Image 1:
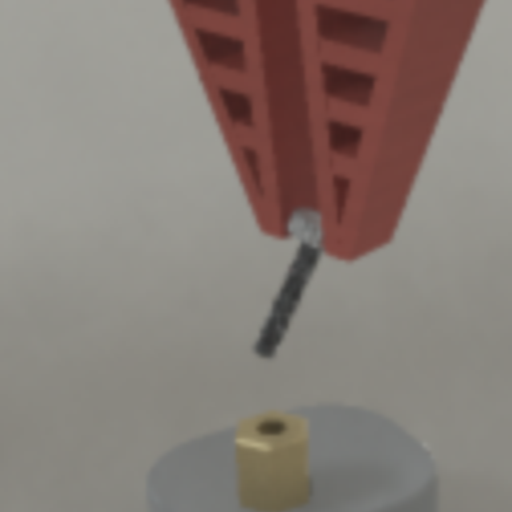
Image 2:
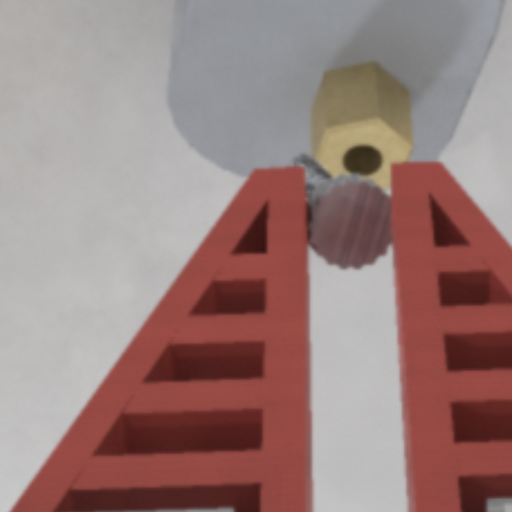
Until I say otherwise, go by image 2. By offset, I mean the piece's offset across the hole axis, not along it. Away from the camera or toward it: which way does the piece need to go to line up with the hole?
away

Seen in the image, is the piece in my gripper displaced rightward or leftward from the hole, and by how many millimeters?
Leftward, 5.3 mm

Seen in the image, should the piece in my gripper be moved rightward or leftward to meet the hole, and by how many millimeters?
Rightward, 5.3 mm

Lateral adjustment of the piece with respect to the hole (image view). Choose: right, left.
Right

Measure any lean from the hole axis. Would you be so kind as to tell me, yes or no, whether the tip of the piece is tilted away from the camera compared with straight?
Yes

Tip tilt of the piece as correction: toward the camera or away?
As correction, the tip should be tilted 24.1° toward the camera.

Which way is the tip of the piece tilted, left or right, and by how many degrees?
Left, 13.2 degrees

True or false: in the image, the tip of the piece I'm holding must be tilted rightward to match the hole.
True
